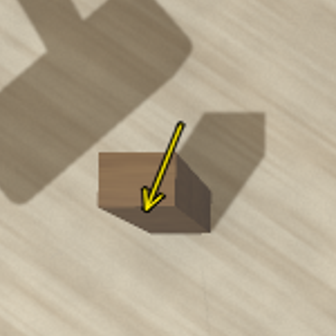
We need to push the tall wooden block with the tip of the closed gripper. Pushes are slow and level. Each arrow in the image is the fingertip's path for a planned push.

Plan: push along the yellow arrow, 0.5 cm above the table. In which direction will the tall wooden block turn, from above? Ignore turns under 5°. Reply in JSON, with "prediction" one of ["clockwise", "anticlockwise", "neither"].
{"prediction": "anticlockwise"}

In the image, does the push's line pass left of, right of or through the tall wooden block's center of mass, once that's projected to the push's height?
Left of it

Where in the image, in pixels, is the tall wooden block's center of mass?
(162, 198)

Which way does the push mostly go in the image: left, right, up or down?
down

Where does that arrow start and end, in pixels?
From (180, 124) to (146, 209)
